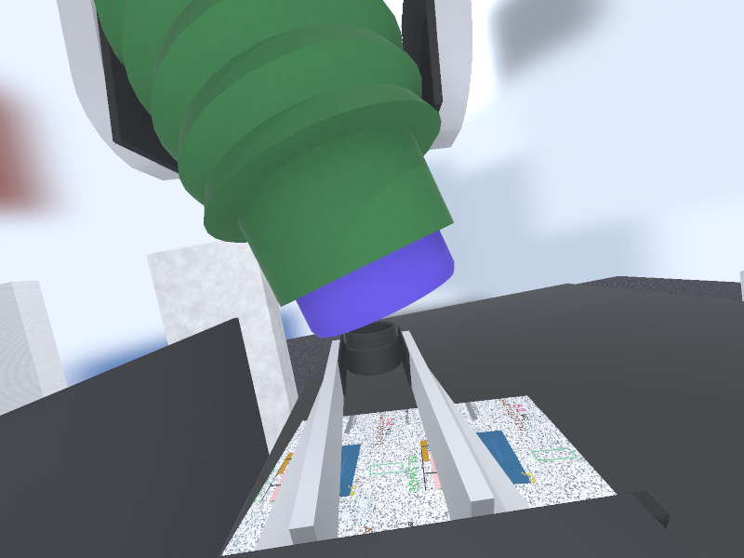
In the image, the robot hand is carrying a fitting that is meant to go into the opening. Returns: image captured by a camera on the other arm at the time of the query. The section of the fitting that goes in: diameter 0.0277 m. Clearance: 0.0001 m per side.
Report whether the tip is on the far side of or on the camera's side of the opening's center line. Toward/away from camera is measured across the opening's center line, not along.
camera's side
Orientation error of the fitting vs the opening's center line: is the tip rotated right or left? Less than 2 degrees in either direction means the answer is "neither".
right
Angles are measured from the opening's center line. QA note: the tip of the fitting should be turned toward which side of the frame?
Left
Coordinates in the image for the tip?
(384, 300)
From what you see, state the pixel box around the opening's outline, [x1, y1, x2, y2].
[348, 321, 391, 333]
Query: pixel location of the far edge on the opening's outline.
(369, 322)
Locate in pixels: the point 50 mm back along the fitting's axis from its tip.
(258, 40)
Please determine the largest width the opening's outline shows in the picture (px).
44 px
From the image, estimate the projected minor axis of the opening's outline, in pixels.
10 px
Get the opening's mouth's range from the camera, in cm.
16.9 cm
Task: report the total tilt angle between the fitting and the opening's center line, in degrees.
19 degrees
